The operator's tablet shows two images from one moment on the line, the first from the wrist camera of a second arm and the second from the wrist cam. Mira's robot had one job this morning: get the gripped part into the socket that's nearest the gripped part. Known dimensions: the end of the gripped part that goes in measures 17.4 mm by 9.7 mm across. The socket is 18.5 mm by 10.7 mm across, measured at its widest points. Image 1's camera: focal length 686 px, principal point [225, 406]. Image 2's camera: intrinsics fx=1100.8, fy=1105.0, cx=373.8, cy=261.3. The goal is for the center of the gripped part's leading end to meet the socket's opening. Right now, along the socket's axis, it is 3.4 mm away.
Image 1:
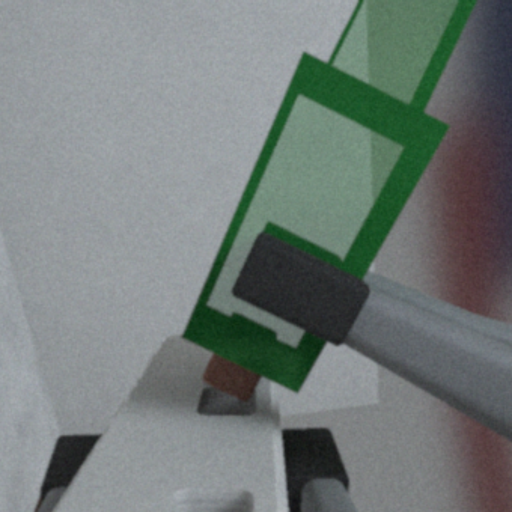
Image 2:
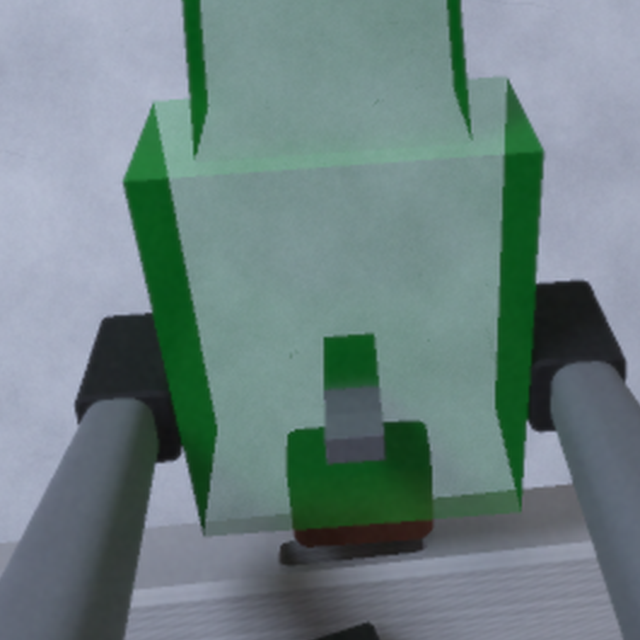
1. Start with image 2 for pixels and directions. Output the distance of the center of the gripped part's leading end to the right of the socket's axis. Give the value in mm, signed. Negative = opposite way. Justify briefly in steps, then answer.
Leading end at [363, 518], socket at [352, 546]
Gap along the axis ≈ 3.4 mm
Pushed straight in, it lands at [365, 544]
Its miss has a component of 13.8 px to the right
Scale that way ≈ 7.89 px/mm
Offset = 13.8 / 7.89 = 1.7 mm
=> 1.7

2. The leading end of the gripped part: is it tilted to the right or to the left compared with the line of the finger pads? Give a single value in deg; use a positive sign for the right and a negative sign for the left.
0

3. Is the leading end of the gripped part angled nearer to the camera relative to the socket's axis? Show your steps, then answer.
If it were straight, the gripped part would be seen about 75° from end-on
It's seen about 49° from end-on
Its back end leans 75 - 49 = 26° nearer to the camera, so its leading end points further from the camera
=> no
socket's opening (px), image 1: [227, 400]
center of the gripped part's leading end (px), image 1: [228, 380]
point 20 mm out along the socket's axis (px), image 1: [228, 294]
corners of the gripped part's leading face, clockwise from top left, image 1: [211, 360], [252, 380], [247, 403], [201, 381]
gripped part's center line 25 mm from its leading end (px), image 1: [287, 259]
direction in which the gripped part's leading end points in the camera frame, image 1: [-0.43, 0.86, 0.29]
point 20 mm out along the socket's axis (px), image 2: [337, 389]
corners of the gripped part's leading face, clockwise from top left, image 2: [298, 499], [425, 489], [431, 538], [297, 548]
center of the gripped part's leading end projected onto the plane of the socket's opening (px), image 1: [228, 397]

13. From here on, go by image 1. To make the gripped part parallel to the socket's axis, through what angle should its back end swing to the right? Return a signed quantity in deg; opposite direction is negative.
-25

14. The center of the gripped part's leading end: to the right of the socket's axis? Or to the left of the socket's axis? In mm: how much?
right, 0.1 mm

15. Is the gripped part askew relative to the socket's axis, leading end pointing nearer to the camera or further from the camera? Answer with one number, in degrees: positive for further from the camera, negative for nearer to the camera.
1
